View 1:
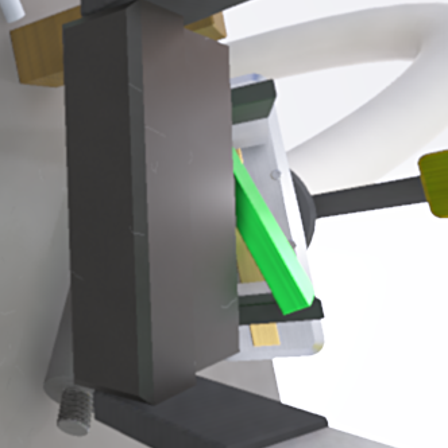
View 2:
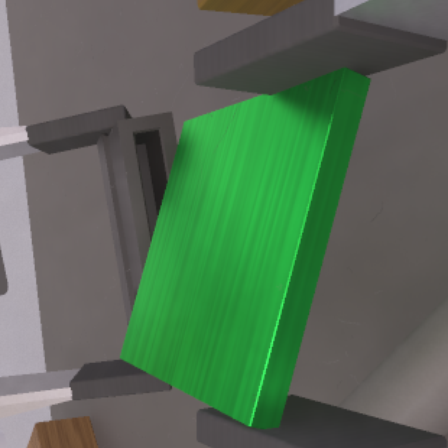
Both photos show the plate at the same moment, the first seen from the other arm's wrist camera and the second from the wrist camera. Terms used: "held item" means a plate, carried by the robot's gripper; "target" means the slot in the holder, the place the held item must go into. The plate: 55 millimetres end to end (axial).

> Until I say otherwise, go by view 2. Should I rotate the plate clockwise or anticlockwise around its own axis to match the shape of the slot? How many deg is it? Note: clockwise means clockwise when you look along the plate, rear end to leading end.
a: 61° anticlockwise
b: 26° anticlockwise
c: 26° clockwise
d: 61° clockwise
b

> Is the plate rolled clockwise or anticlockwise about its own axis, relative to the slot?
Clockwise

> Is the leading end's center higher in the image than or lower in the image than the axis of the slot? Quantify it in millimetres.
Higher, 1.1 mm

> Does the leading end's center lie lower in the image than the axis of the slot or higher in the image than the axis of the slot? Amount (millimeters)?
Higher, 1.1 mm

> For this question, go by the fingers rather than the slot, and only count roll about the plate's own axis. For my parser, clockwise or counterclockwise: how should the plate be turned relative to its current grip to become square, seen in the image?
counterclockwise

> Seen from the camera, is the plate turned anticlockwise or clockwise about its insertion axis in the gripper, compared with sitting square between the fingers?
Clockwise

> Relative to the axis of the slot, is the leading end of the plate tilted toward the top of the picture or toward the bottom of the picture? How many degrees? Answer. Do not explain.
Up, 2°

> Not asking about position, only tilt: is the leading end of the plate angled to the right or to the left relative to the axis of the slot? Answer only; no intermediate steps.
Left

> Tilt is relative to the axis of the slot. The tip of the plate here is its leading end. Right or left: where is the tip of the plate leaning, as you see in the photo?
left

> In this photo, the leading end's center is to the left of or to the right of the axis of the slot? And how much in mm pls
Left, 3.2 mm

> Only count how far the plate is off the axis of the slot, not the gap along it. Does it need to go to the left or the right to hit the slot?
right
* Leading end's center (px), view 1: (231, 192)
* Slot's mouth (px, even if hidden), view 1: (202, 199)
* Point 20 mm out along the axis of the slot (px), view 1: (237, 198)
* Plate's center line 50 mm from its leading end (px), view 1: (254, 205)
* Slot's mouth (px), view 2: (166, 246)
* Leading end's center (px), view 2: (161, 242)
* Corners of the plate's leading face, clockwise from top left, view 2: (183, 121), (203, 129), (139, 362), (119, 357)
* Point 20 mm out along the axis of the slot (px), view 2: (183, 246)
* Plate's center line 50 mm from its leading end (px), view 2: (292, 248)
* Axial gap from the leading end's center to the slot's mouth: 9.4 mm
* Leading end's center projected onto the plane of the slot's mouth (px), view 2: (154, 242)
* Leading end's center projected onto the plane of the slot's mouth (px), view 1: (214, 192)
